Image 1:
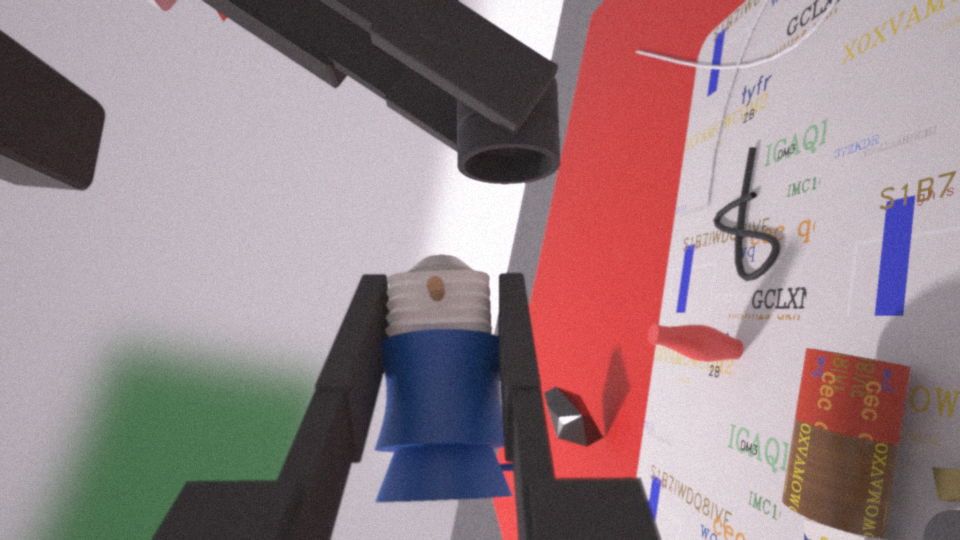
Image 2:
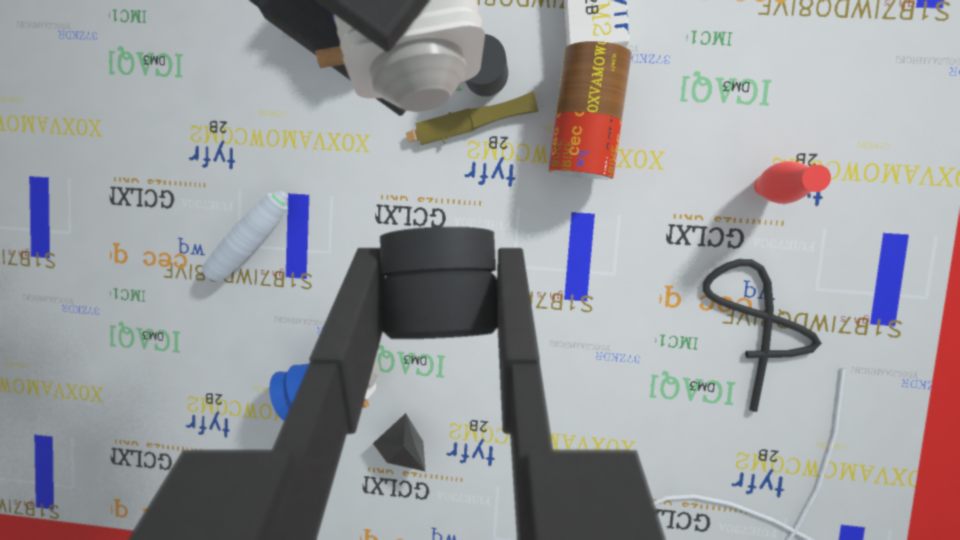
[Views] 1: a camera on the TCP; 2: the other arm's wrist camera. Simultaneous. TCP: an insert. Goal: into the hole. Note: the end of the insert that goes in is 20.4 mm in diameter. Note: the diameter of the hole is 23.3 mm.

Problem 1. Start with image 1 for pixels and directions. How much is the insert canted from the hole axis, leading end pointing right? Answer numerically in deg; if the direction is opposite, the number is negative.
-2
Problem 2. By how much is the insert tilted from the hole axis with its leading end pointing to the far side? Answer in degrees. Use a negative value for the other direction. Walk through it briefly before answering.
If it were straight, the insert would be seen about 77° from end-on
It's seen about 67° from end-on
Its back end leans 77 - 67 = 10° to the near side, so its leading end points to the far side
Answer: 10
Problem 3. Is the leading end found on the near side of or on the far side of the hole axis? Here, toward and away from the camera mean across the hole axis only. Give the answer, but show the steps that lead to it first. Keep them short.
Image 1: leading end at [441, 262], hole at [508, 166]
Image 2: leading end at [425, 100], hole at [437, 235]
Let g be the gap along the axis, d the offset away from image 1's camera, and s the offset to the right in image 1
s ≈ -17.5 mm
In image 1 it looks 23.4 mm out along the axis: 0.92 g + 0.38 d + 0.03 s = 23.4
In image 2 it looks -1.4 mm across the axis (right is positive): 1.0 d + 0.01 s = -1.4
Solving: g = 26.5 mm, d = -1.2 mm
Answer: near side
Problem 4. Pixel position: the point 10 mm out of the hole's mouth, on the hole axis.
[509, 202]
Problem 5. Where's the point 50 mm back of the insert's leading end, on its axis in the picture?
[444, 473]
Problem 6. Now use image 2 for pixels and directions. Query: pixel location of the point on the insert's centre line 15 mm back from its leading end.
[409, 34]
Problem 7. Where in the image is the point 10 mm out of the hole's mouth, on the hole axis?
[435, 194]
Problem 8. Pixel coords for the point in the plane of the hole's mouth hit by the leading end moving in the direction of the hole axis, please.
[430, 223]
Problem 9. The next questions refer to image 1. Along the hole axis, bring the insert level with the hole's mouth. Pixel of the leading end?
[442, 164]
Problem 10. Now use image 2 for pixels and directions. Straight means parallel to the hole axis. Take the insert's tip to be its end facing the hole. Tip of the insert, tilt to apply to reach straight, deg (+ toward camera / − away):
-2°
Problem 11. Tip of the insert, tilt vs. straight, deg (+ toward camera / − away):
2°
